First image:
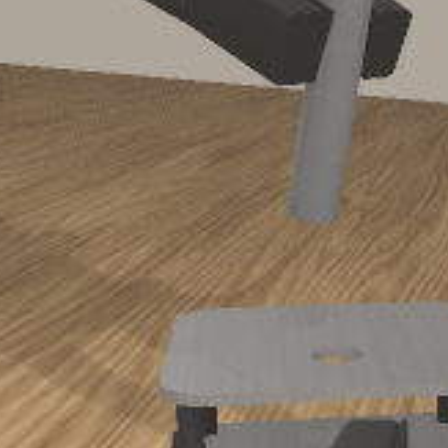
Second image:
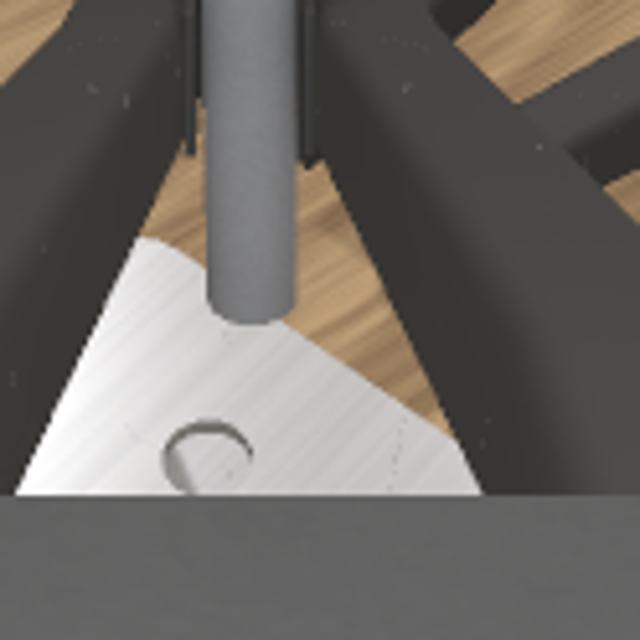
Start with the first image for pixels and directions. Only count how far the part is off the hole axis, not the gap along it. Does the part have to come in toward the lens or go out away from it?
out
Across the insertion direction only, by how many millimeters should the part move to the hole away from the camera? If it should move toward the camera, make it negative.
+3.0 mm
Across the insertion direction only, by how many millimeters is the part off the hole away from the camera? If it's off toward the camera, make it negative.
-3.0 mm
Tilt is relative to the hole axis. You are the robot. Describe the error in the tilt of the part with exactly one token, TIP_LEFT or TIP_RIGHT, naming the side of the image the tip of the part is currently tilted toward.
TIP_LEFT
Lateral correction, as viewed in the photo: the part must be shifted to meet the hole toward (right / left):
Right
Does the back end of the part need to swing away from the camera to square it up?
Yes
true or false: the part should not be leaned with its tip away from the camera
true
